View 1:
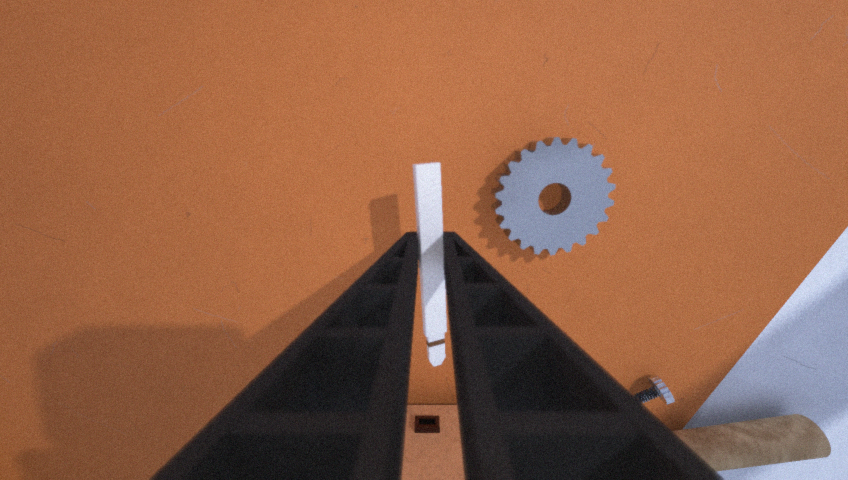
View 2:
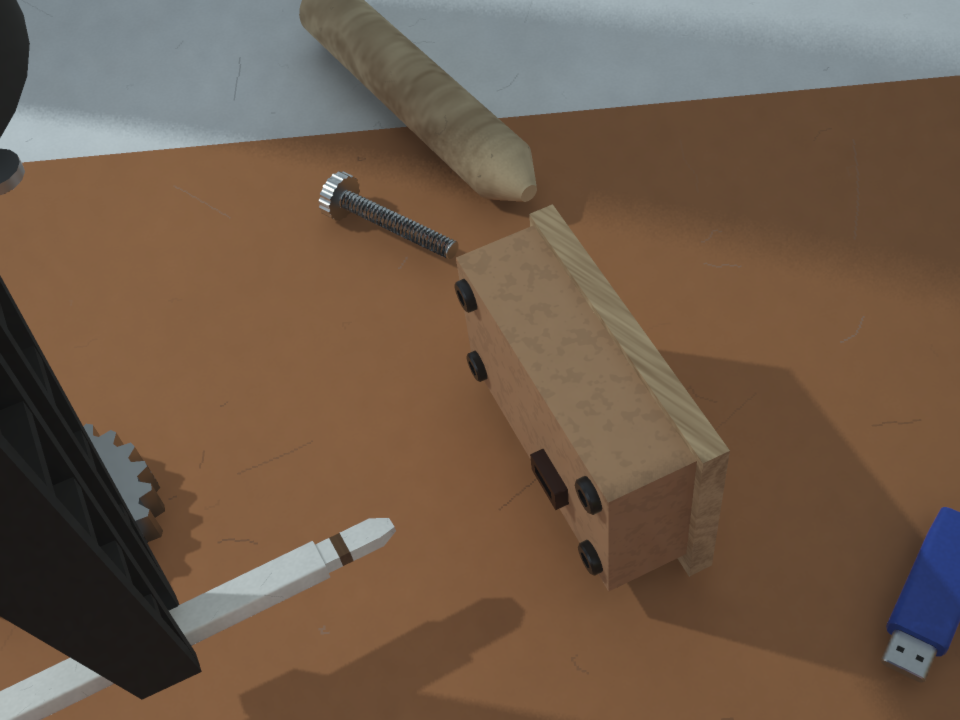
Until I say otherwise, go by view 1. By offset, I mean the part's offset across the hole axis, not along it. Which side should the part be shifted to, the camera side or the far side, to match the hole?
The far side, 2.1 mm.
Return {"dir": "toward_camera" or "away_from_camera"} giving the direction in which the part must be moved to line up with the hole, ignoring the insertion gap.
{"dir": "away_from_camera"}
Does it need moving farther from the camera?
Yes.
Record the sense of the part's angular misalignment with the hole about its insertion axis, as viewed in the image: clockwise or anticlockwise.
anticlockwise
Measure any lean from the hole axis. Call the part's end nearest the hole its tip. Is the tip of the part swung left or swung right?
It's swung right.
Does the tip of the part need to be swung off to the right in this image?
No.
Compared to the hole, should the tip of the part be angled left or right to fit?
Left.
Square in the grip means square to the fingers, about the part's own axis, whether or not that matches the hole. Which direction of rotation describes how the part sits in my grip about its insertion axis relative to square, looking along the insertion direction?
Counterclockwise
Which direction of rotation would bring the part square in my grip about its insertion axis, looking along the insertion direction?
Clockwise
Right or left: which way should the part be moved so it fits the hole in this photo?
left
